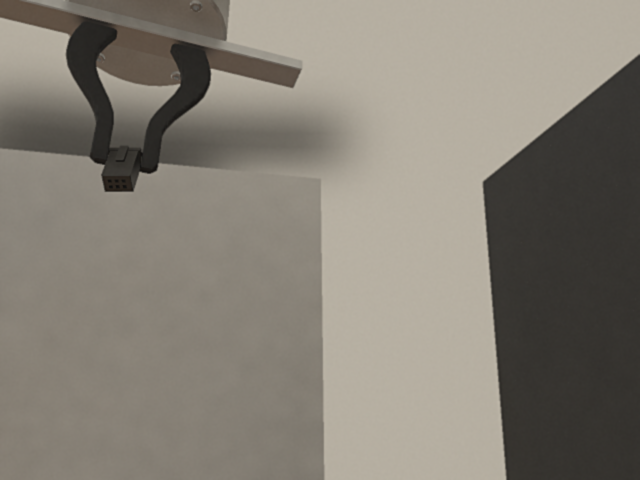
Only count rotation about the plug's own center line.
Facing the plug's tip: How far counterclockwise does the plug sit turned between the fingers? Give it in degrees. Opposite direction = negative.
18.6
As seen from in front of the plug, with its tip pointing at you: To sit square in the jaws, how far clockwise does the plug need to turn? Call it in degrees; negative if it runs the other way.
18.6
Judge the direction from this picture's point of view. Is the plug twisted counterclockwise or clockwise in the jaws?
counterclockwise
